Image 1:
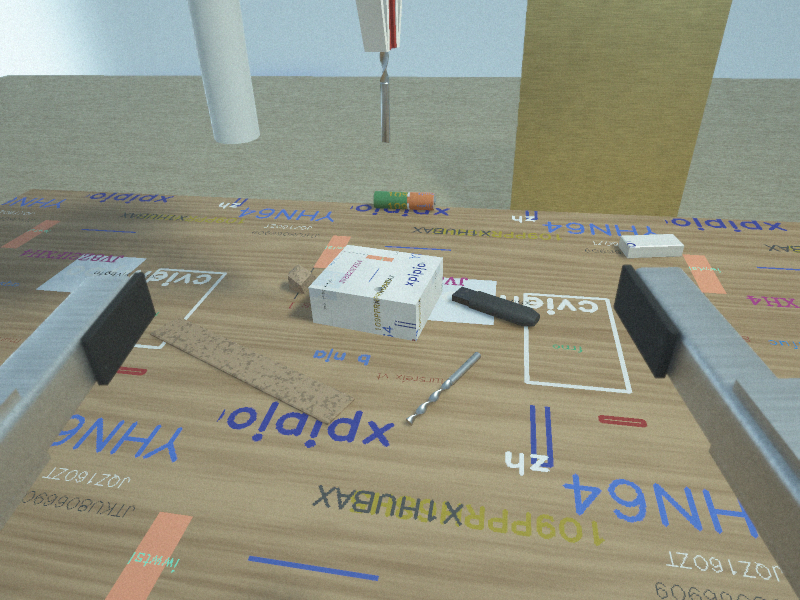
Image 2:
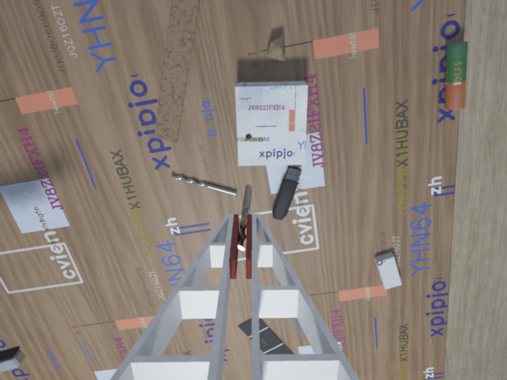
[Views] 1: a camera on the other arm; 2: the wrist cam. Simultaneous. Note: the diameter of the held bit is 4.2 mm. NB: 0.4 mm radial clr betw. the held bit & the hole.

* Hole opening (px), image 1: (378,289)
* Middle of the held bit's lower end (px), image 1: (386,141)
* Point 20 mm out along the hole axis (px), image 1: (376,257)
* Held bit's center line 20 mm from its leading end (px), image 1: (385,99)
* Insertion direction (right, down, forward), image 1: [0.03, 0.84, 0.54]
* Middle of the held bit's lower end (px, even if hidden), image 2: (248,187)
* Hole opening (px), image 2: (248,136)
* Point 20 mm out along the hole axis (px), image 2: (248,144)
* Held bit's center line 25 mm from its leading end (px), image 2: (246,207)
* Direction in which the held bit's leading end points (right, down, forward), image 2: [0.05, -0.44, 0.89]
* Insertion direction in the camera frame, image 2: [0.01, -0.41, 0.91]
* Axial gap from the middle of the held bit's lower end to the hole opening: 82.9 mm
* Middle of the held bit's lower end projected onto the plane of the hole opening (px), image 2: (251,145)
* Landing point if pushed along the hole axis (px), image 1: (392,289)
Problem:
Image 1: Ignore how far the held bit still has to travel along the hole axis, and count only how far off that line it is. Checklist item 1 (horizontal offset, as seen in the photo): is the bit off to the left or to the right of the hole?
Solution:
Right
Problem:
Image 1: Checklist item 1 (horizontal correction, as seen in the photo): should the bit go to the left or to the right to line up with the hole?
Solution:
Left
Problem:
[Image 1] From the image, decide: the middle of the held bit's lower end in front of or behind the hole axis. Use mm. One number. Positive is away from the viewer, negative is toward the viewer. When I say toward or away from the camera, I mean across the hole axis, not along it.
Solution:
-1.1
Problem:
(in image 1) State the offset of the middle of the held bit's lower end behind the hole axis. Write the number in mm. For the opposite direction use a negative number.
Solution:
-1.1
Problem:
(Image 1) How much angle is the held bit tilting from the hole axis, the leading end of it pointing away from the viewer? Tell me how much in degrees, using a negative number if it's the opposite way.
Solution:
3
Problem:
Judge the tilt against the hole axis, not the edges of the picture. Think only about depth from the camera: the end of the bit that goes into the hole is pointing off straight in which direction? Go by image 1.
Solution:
Away from the camera
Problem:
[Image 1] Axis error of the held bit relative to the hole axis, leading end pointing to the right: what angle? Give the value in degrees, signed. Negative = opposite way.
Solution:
-1
